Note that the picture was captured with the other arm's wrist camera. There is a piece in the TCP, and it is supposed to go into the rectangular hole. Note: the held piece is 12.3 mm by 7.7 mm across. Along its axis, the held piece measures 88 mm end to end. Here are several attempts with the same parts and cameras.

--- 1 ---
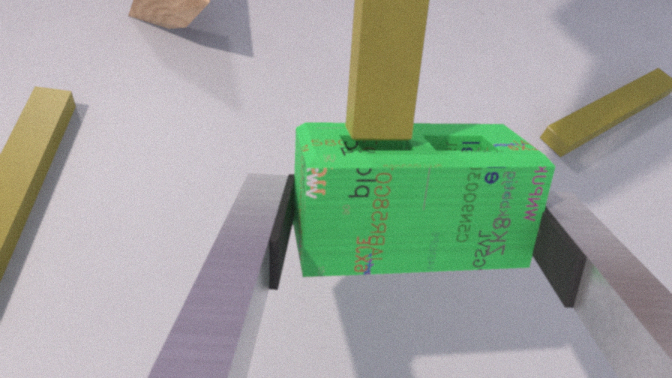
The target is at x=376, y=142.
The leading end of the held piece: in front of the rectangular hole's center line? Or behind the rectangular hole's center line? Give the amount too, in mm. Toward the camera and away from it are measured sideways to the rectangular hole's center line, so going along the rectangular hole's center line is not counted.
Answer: 0.0 mm

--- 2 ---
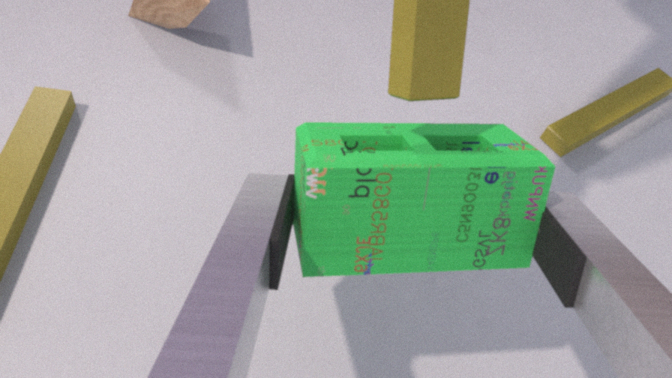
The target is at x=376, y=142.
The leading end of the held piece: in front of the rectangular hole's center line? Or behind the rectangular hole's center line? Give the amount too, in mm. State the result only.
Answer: behind, 2.6 mm

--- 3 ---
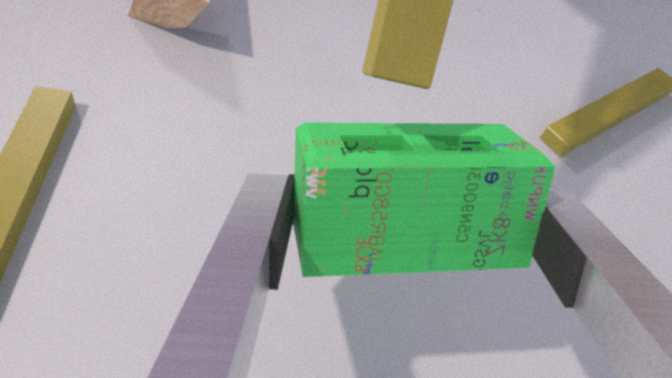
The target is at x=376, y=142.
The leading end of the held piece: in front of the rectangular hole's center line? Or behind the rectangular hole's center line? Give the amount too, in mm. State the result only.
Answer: behind, 0.7 mm

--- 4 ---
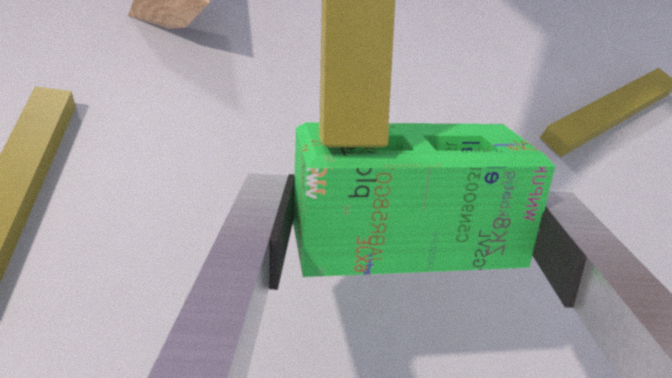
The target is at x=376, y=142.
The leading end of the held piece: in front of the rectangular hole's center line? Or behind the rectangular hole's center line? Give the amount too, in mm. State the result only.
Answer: in front, 7.0 mm

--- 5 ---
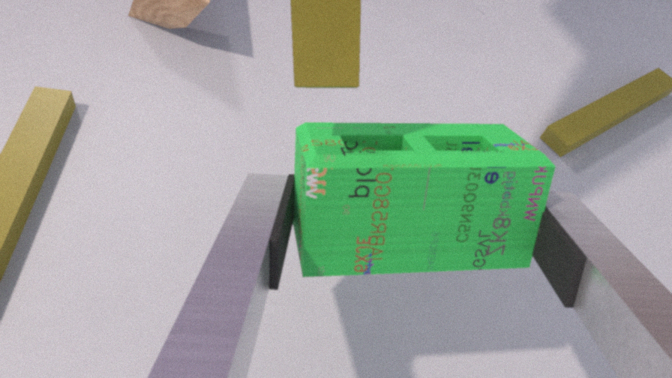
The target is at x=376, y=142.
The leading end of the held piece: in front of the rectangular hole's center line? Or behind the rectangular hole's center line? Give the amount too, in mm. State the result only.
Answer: in front, 2.6 mm

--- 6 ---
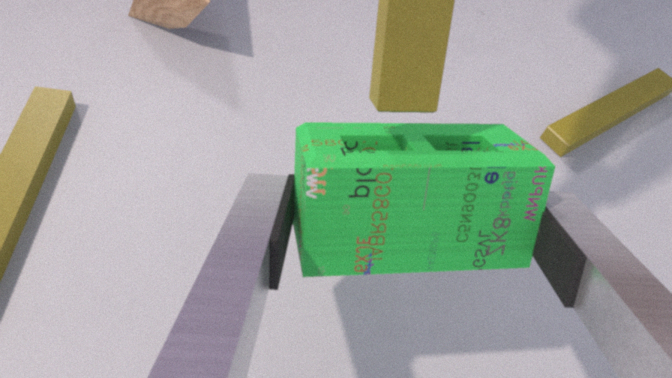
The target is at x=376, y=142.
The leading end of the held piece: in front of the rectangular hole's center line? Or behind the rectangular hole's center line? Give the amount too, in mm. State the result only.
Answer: behind, 1.5 mm

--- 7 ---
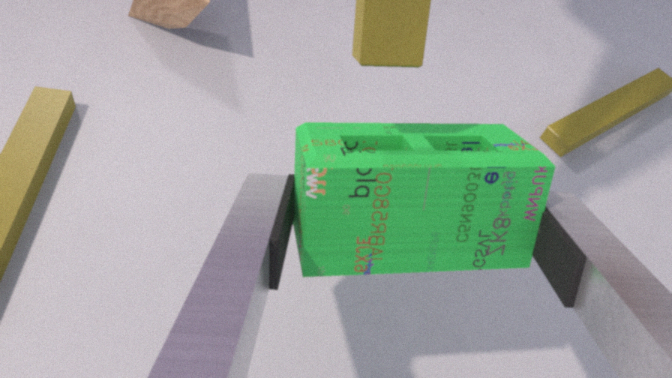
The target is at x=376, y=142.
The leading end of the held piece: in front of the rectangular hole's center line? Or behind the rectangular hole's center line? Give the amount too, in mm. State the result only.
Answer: behind, 0.1 mm
